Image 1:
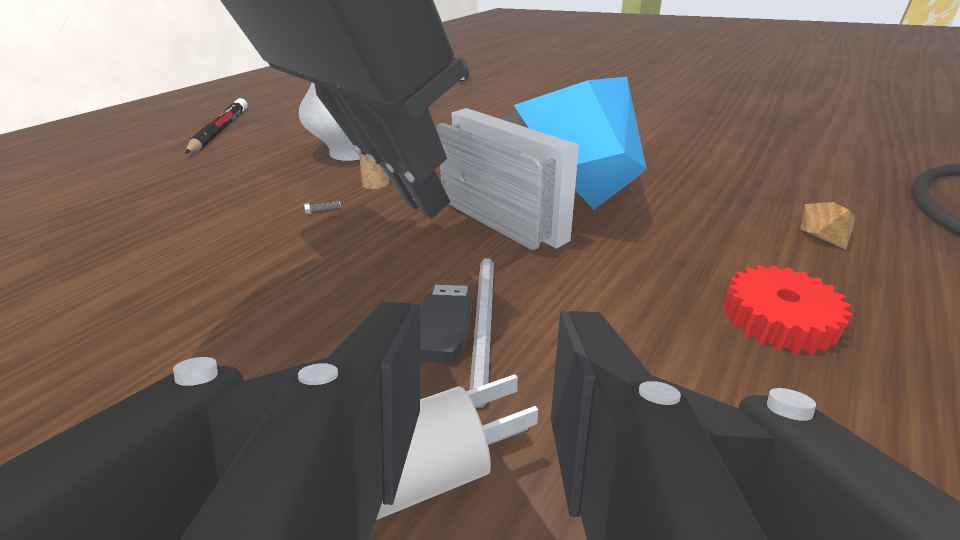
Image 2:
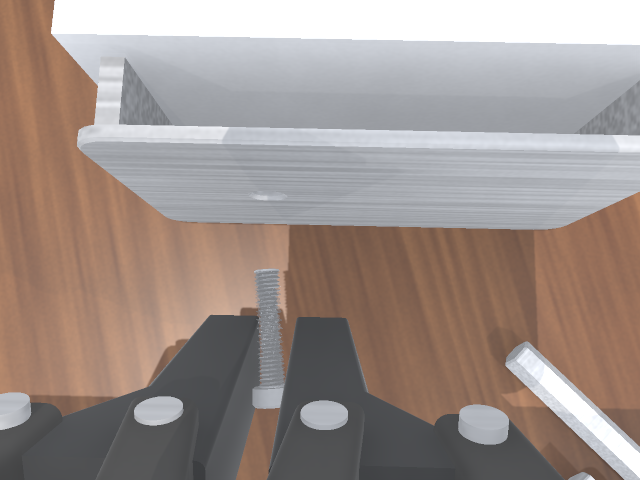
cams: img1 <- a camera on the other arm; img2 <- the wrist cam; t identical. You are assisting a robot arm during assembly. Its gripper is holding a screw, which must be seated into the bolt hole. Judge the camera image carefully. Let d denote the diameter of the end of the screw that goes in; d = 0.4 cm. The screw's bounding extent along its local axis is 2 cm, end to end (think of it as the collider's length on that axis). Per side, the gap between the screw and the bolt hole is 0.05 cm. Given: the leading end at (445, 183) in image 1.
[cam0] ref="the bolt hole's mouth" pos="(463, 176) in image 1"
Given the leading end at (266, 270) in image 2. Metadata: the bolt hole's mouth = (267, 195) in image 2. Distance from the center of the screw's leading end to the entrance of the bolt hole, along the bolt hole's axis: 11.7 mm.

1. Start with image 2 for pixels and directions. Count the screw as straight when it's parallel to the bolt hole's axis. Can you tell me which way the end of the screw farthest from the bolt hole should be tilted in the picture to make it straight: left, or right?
Left
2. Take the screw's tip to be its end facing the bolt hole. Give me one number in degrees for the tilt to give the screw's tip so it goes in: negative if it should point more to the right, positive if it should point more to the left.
-5.2°
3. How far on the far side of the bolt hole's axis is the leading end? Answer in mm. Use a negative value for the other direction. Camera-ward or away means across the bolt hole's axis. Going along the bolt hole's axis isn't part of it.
-0.5
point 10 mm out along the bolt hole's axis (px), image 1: (448, 182)
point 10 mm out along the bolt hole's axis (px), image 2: (265, 259)
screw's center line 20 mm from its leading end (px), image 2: (273, 405)
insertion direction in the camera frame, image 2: [0.02, -0.98, 0.17]
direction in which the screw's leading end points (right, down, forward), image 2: [-0.07, -0.99, 0.15]
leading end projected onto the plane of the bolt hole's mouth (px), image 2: (269, 195)
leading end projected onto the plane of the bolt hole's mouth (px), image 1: (463, 176)
